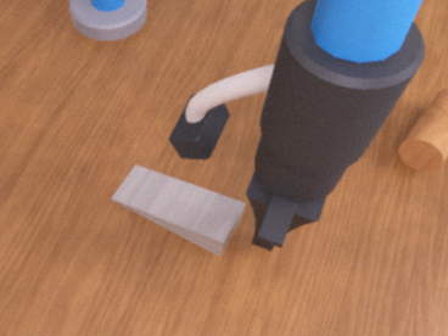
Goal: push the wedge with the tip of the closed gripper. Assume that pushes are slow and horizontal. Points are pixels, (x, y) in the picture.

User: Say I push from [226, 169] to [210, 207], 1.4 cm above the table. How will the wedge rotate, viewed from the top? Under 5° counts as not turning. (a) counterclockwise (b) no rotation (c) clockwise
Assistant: c

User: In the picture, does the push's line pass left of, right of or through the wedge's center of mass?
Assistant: Right of it

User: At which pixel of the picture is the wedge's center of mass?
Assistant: [190, 211]

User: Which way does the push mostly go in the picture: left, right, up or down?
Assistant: down
